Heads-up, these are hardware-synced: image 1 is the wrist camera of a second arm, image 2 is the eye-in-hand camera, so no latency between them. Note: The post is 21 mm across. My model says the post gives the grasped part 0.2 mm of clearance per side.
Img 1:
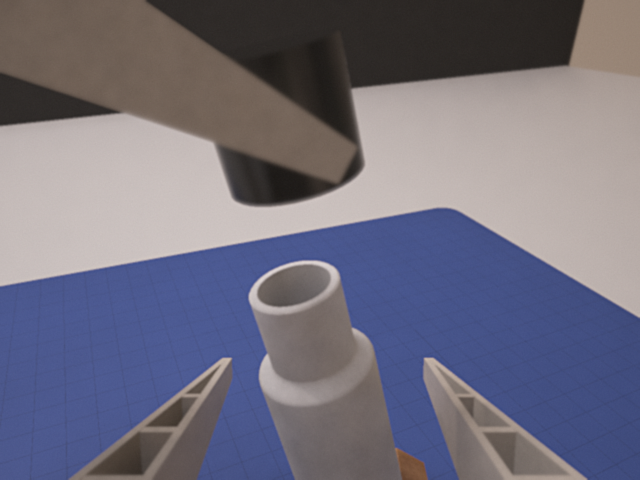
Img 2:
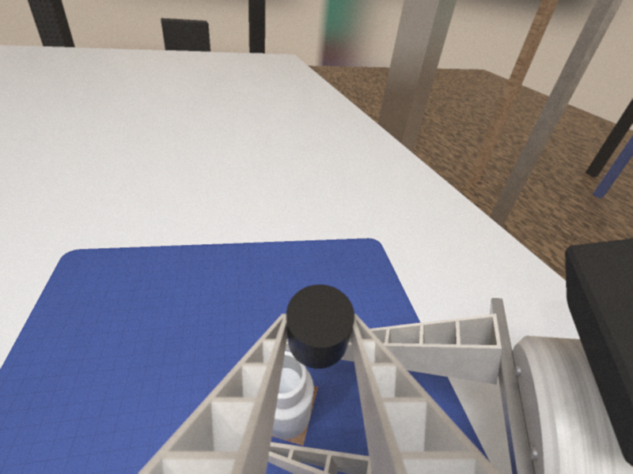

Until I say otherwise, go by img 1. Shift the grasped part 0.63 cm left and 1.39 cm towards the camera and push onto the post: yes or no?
No. That move goes the wrong way. Move the grasped part 0.63 cm left and 1.39 cm away from the camera. Then push it straight on.
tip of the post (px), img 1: (293, 284)
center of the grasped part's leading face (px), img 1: (297, 177)
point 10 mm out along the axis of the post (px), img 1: (282, 246)
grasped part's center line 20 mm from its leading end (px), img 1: (267, 59)
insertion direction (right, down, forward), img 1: [0.21, 0.86, 0.46]
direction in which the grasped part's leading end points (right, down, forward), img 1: [0.21, 0.86, 0.46]
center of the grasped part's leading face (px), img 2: (318, 338)
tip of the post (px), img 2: (283, 373)
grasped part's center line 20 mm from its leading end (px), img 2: (320, 316)
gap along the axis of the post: 2.89 cm
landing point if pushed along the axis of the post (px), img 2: (315, 363)
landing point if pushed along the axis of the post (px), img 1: (331, 310)
